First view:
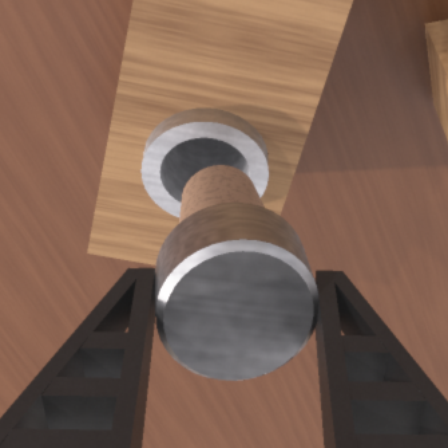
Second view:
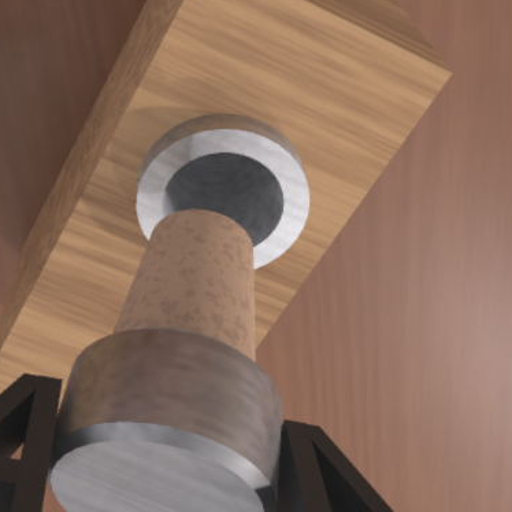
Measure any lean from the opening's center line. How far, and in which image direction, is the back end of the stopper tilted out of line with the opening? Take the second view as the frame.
10° to the left

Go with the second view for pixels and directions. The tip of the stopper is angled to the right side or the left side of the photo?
It is angled to the right side.

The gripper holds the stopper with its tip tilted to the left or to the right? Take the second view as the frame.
The tip is tilted to the right.

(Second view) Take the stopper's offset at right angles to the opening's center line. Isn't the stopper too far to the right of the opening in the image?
No

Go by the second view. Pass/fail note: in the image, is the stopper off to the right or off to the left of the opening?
Off to the left

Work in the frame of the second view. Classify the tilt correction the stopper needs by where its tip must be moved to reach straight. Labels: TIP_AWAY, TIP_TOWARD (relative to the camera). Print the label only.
TIP_AWAY
